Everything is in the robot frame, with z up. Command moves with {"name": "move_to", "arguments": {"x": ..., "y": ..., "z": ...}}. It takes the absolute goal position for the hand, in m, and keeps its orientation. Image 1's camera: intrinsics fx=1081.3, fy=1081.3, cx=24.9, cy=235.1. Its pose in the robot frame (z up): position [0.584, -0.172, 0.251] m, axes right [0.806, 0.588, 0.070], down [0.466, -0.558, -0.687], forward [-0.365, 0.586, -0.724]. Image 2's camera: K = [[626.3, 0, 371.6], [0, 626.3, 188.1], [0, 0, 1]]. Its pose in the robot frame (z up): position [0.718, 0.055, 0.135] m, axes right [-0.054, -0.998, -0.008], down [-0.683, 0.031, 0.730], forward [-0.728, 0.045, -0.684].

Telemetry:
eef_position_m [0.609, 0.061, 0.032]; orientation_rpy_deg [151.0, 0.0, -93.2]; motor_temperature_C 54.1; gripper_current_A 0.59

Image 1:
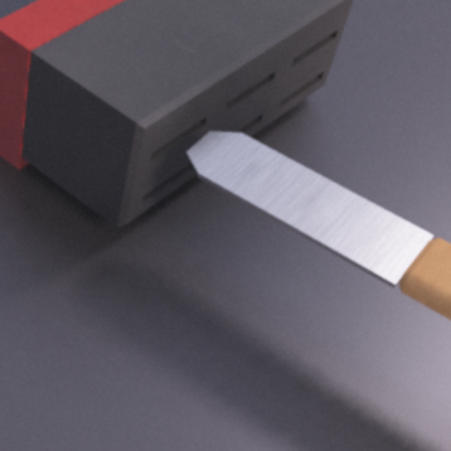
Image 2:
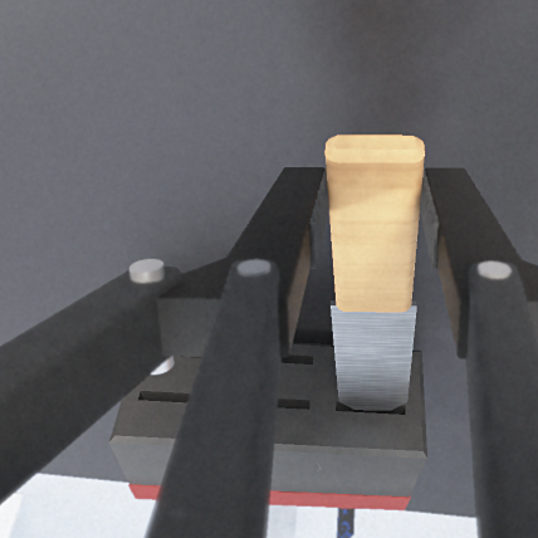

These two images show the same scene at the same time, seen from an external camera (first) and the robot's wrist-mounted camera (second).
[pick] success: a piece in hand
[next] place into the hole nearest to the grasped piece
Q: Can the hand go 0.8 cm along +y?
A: {"name": "move_to", "arguments": {"x": 0.609, "y": 0.069, "z": 0.032}}
